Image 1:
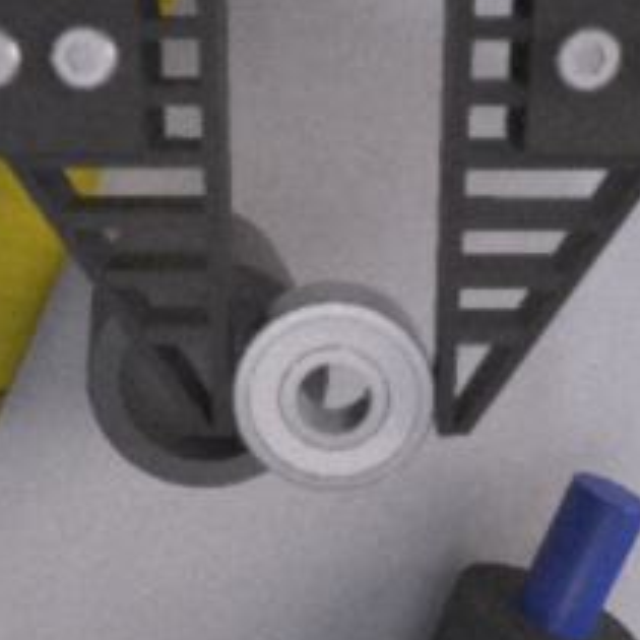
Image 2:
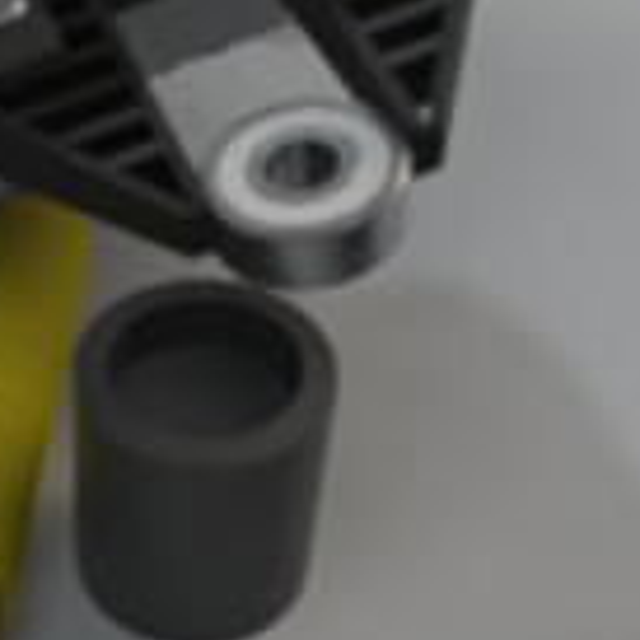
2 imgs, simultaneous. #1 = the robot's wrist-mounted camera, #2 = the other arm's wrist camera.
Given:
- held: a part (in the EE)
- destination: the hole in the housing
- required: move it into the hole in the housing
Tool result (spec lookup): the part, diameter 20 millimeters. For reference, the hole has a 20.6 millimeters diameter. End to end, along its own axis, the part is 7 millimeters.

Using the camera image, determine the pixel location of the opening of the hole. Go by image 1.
(210, 379)

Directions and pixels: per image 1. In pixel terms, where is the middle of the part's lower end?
(334, 373)

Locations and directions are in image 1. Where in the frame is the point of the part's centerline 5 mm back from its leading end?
(333, 390)

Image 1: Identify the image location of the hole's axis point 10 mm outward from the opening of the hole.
(217, 412)

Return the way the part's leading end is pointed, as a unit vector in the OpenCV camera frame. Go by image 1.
[0.01, -0.33, 0.94]

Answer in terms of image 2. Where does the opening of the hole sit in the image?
(204, 366)

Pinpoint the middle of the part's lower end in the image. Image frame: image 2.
(307, 219)

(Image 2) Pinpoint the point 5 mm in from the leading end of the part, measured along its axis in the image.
(303, 183)

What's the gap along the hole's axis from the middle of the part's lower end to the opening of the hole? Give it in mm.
13 mm

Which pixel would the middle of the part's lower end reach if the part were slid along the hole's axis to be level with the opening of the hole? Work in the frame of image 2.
(295, 311)

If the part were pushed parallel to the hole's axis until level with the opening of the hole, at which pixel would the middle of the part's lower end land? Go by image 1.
(313, 335)

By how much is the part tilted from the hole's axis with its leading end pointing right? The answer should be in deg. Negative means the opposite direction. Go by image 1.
10

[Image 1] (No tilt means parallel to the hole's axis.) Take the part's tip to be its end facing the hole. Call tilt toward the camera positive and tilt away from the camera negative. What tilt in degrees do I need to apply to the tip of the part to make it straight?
+4°

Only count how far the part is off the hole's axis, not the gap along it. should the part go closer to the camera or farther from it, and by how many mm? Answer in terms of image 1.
farther from the camera, 1 mm

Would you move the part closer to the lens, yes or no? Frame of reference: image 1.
No

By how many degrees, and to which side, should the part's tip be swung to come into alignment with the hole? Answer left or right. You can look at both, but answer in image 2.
10 degrees, left

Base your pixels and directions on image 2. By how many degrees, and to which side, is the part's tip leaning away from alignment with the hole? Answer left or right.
10 degrees, right

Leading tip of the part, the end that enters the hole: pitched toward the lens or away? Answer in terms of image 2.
Away
